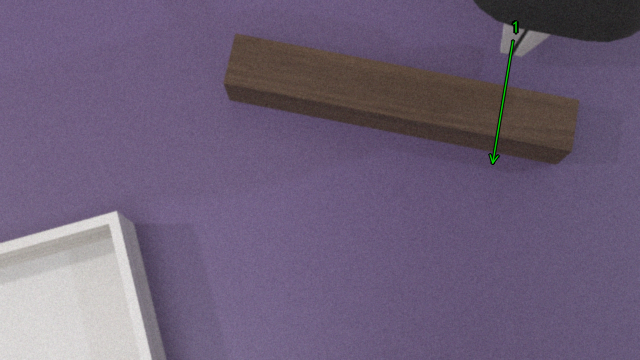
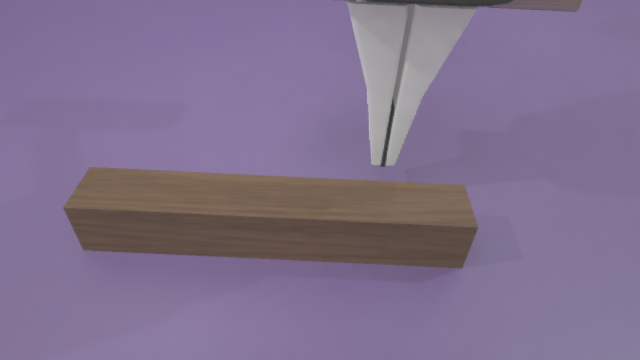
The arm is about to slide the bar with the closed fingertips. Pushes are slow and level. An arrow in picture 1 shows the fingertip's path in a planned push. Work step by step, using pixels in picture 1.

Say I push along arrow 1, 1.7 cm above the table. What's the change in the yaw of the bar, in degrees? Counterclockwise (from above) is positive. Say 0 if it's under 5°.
Center of mass: [398, 100]
Path: [513, 40] to [492, 163]
Looking along the push, its line passes 4.3 cm left of the center of mass.
Pushing on the left turns it clockwise.
Answer: -26
